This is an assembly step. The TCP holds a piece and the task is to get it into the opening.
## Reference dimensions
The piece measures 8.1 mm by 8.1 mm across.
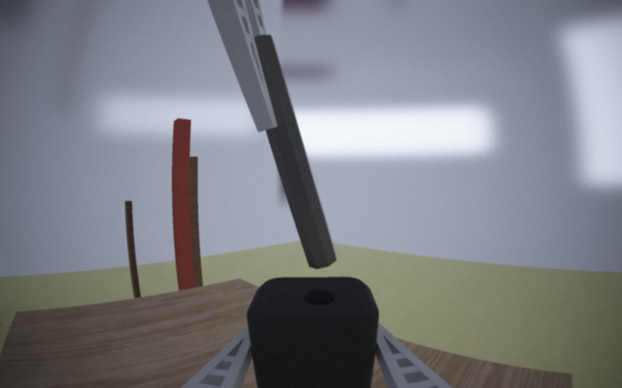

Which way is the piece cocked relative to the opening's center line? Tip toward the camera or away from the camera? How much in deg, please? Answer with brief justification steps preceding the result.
If it were straight, the piece would be seen about 70° from end-on
It's seen about 62° from end-on
Its tail end leans 70 - 62 = 8° toward the camera, so its tip points away from the camera
=> Away, 8 degrees
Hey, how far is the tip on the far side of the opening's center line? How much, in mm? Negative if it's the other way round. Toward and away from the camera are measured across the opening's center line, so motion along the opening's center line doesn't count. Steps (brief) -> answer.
Tip at [322, 261], opening at [319, 296]
Gap along the axis ≈ 9.5 mm
Pushed straight in, it lands at [323, 290]
Its miss has a component of 6.4 px away from the camera
Scale that way ≈ 1.52 px/mm
Offset = 6.4 / 1.52 = 4.2 mm
=> 4.2
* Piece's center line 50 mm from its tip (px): [270, 86]
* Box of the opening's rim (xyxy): [303, 289, 334, 304]
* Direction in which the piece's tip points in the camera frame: [0.28, 0.93, 0.24]
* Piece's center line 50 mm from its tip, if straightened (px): [320, 84]
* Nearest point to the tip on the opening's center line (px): [318, 266]
